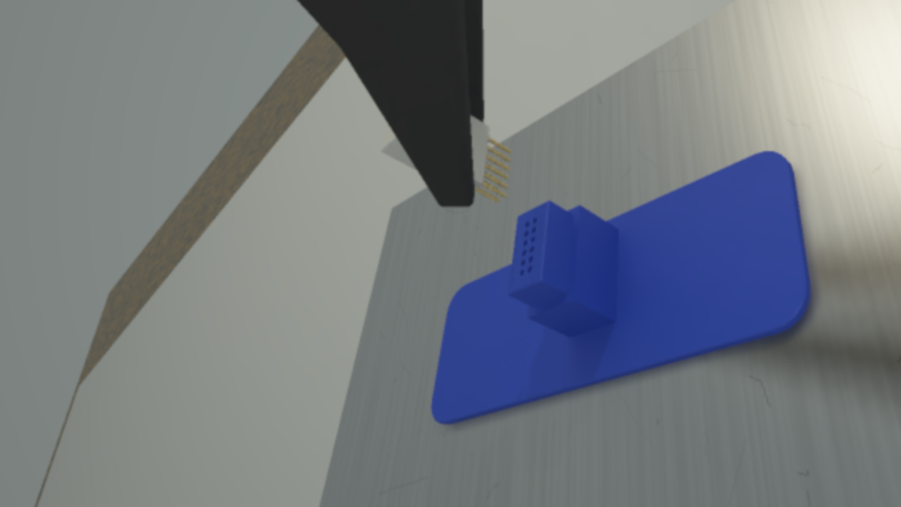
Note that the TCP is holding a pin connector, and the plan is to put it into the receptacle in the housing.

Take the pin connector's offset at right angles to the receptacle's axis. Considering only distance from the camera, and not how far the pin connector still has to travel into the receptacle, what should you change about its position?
Move it closer to the camera
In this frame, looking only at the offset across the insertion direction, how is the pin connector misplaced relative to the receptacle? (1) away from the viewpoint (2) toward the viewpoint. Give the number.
1
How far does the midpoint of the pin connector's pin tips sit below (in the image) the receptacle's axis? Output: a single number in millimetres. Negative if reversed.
-11.2
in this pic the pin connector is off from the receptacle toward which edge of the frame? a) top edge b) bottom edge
a
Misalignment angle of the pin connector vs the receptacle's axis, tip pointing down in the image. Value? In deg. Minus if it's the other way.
-1
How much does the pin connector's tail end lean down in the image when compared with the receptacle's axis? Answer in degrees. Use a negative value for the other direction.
1
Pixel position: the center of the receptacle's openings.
[527, 246]
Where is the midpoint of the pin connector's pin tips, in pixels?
[504, 176]
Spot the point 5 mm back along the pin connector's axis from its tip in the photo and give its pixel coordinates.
[487, 166]
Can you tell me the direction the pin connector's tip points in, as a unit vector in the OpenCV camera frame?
[0.71, 0.43, 0.57]
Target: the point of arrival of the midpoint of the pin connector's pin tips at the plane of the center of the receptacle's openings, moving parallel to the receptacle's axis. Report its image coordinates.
[538, 196]
